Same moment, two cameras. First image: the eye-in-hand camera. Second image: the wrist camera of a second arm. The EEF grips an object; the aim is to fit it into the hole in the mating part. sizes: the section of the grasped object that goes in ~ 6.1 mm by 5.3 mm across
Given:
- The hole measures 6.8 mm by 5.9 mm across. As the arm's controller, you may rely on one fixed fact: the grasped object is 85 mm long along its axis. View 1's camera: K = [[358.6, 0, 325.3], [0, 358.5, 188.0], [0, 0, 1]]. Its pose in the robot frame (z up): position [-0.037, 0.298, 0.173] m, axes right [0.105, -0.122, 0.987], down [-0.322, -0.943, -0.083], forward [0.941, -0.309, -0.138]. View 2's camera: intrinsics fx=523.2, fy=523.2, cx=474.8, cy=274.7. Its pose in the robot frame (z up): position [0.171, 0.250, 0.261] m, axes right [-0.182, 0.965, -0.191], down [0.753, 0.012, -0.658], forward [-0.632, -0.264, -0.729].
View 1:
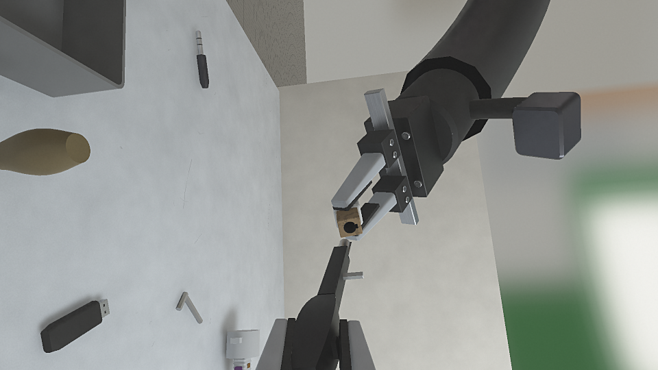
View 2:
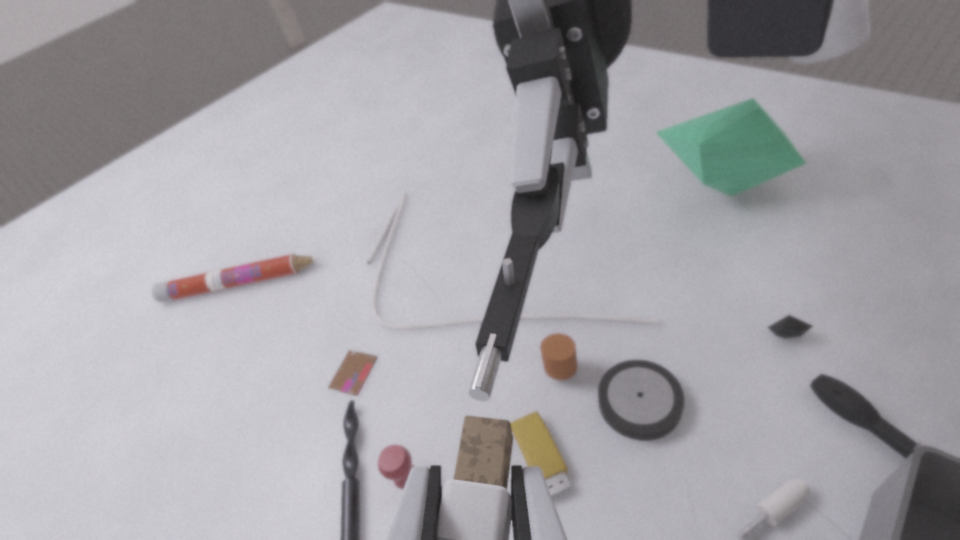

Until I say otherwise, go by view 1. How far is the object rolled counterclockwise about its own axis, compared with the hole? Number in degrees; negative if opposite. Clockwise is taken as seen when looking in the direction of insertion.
-2.1
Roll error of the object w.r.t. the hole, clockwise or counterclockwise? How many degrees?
clockwise, 2.1°
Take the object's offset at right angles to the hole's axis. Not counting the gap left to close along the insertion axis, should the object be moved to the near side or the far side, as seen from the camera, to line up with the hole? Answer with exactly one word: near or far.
near
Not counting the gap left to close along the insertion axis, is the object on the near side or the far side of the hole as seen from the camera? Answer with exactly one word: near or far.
far
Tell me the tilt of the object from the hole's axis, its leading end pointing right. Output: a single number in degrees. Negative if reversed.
9.0
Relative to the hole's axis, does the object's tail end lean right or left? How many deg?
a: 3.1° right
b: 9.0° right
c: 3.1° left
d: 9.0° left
d
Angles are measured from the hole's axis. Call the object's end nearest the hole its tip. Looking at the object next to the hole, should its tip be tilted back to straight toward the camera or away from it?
Its tip should be tilted back toward the camera.
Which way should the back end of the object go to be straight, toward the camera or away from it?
Away from the camera, by 4.7°.
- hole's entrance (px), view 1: (349, 227)
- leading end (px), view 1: (344, 243)
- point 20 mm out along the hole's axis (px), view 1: (352, 246)
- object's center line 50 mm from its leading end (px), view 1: (328, 301)
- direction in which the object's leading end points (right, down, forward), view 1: [0.16, -0.25, 0.95]
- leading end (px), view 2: (478, 395)
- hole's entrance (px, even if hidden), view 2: (489, 426)
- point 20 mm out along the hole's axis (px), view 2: (502, 341)
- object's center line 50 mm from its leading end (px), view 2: (523, 246)
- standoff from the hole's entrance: 7.9 mm
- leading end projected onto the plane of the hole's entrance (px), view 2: (473, 429)
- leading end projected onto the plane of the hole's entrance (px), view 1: (344, 236)
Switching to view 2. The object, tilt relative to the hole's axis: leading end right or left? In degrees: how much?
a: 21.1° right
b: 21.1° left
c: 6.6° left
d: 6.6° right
c
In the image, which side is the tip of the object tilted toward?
Left
